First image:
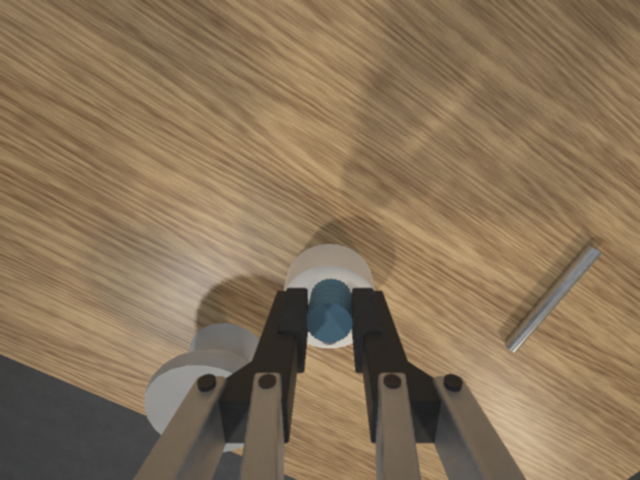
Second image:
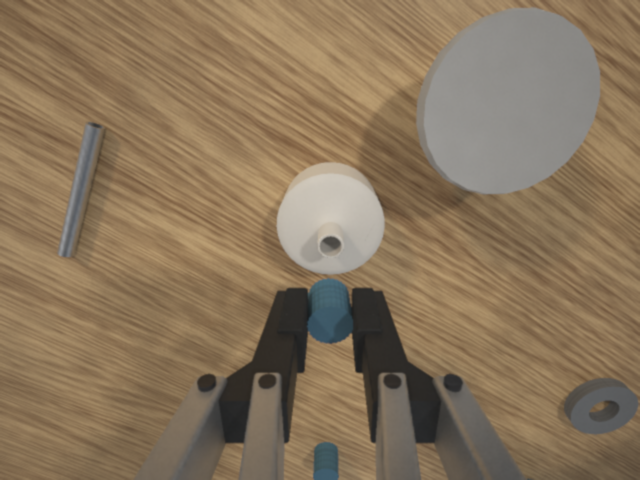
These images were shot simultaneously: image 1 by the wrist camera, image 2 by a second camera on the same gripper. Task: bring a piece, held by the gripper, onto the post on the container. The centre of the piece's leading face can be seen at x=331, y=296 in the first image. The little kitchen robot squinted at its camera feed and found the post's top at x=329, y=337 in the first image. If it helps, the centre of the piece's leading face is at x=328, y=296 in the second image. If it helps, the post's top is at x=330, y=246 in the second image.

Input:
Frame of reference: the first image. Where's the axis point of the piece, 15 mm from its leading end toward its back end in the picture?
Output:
x=329, y=317
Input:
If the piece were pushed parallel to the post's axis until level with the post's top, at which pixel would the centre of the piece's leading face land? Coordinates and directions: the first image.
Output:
x=331, y=294
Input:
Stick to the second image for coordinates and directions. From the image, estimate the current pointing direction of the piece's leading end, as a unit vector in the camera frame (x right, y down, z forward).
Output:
[-0.04, -0.41, 0.91]
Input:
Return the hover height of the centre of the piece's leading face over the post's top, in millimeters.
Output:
1.6 mm
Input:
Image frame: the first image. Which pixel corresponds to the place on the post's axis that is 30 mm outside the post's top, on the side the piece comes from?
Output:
x=329, y=392
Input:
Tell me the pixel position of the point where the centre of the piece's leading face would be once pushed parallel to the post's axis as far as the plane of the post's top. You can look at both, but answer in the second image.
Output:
x=328, y=293
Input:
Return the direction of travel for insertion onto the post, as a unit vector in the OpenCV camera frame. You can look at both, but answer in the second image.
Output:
[0.00, -0.38, 0.92]
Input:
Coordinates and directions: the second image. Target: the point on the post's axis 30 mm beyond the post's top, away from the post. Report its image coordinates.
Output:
x=330, y=286
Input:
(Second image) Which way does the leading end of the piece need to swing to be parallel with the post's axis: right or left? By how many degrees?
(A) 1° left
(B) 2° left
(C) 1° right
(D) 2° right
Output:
D
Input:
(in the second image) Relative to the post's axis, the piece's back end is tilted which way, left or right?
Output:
Right
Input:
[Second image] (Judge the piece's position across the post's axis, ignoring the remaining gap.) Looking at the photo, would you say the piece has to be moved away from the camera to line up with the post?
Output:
No
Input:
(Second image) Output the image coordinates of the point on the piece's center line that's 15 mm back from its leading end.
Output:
x=330, y=319
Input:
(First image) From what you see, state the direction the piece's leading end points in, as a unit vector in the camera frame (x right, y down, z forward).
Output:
[0.04, -0.35, 0.94]
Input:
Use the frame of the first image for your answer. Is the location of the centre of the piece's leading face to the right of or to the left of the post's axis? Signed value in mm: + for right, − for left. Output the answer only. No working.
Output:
0.9
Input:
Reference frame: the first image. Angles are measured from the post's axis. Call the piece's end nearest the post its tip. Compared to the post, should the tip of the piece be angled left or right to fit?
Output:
Left.
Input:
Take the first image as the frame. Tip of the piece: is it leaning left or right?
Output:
Right.
